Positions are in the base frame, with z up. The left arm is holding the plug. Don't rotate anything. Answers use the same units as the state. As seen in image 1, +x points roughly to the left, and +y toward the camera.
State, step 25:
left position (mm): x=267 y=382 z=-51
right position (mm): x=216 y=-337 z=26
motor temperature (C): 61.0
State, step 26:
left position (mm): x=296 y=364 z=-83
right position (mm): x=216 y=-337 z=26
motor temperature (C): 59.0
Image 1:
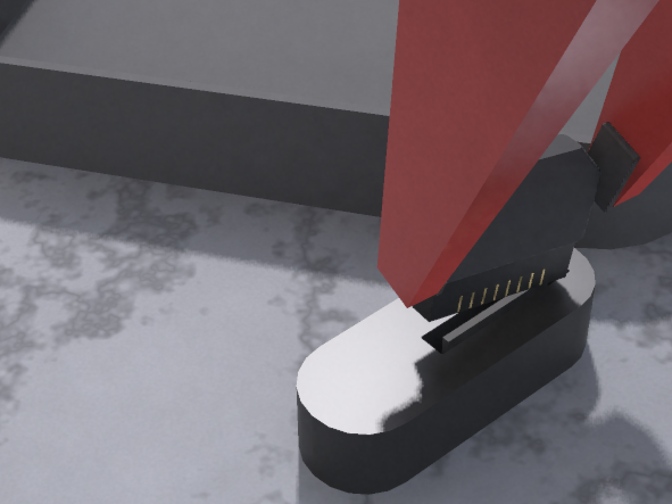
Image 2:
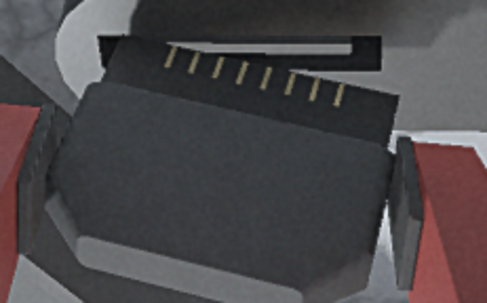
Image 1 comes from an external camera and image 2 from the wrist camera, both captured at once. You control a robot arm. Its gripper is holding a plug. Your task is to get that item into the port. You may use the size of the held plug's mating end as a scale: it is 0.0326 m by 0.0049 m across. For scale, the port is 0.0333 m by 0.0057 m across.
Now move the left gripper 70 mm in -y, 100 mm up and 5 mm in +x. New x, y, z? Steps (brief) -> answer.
Now at x=296 y=364 z=-83
Move by x=5 y=-70 z=100
x: 296 + 5 = 301
y: 364 - 70 = 294
z: -83 + 100 = 17
Answer: x=301 y=294 z=17
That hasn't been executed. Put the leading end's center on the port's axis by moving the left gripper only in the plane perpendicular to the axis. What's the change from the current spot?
x=-2 y=-2 z=0
